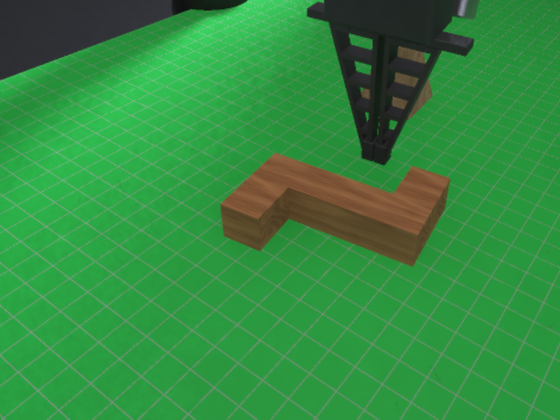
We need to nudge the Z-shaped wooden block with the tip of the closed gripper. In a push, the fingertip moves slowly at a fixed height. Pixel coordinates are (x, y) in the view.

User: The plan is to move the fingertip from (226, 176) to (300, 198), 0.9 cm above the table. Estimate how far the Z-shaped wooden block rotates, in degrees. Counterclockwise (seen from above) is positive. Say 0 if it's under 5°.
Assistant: 0

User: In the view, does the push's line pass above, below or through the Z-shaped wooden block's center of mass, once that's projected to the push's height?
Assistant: Through it

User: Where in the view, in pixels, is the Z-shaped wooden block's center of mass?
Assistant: (339, 206)
